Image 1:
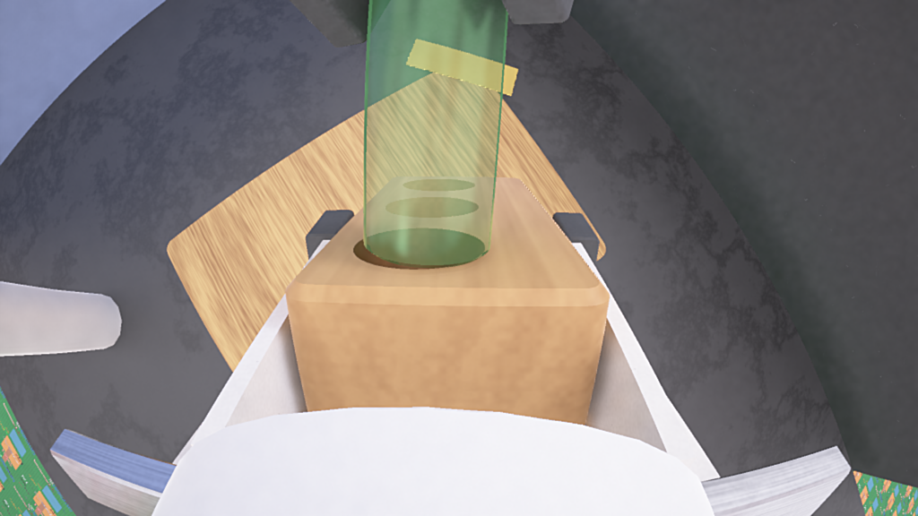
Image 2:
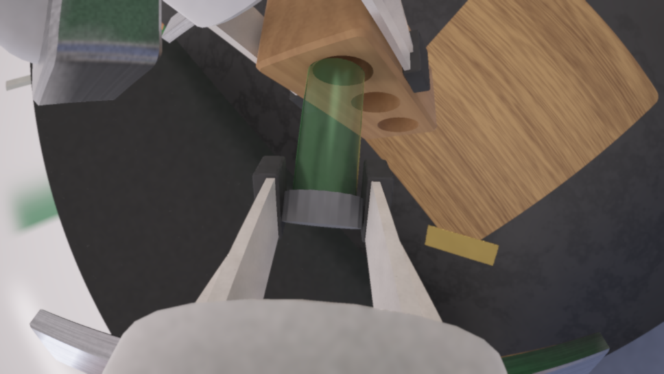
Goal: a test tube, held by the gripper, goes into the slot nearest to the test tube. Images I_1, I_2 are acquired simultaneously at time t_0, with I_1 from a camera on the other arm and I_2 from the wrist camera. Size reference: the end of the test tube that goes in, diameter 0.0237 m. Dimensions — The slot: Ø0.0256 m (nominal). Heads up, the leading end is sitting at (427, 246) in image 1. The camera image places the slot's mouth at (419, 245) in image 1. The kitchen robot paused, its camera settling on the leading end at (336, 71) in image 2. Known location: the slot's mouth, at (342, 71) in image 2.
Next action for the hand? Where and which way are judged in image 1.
Swing the test tube's tail end 3° left and 2° away from the camera, pivoting on its leading end. Move the test tube 1.5 mm left and 2.6 mm away from the camera. Then slide it straight in.
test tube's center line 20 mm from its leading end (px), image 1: (431, 138)
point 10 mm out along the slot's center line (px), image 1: (418, 195)
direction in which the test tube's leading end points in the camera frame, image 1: [-0.06, 0.93, 0.36]
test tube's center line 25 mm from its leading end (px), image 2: (330, 127)
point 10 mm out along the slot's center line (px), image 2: (342, 92)
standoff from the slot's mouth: 0.8 mm
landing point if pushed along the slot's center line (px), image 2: (336, 70)
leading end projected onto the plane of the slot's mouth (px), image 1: (427, 249)

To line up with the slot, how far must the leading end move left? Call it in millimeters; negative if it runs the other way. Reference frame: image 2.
-2.8

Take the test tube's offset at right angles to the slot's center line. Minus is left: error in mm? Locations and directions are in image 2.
-2.8 mm
